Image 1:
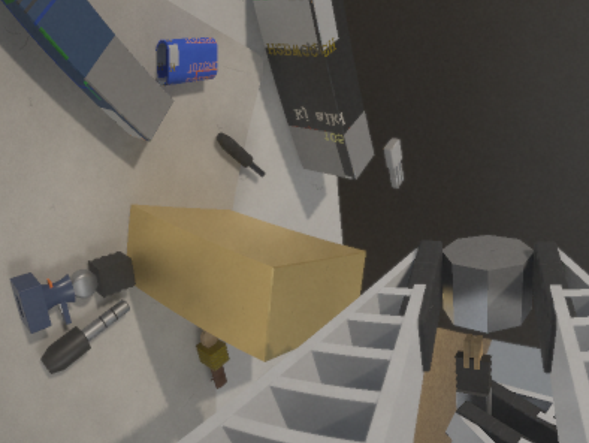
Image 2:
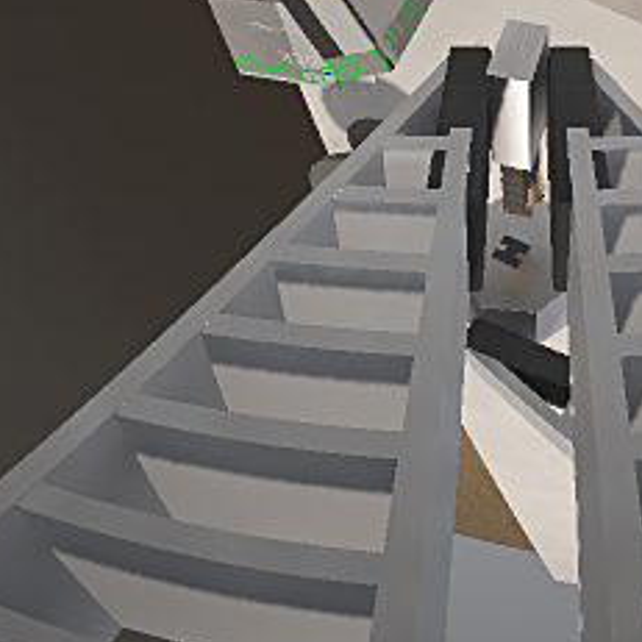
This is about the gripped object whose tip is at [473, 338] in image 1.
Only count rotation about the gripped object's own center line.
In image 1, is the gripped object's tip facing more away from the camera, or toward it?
toward

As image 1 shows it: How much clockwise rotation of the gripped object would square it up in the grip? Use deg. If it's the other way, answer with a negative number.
+16
